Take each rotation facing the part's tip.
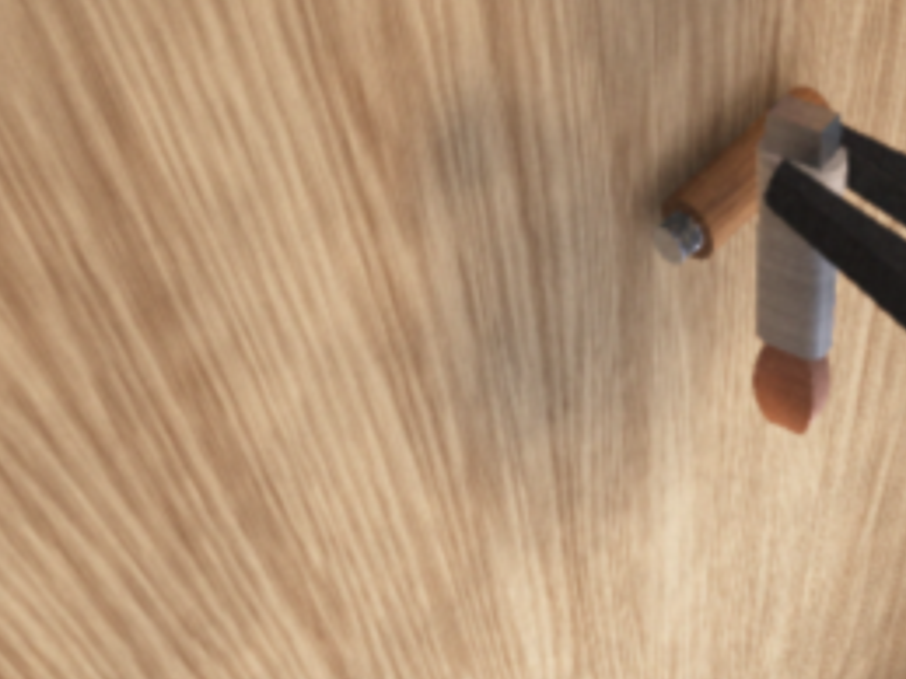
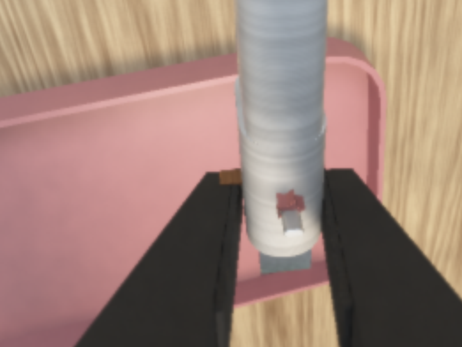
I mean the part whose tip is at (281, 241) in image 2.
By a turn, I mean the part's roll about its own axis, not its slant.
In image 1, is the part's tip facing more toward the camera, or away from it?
toward
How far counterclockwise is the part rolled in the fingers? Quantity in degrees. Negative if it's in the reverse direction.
-6
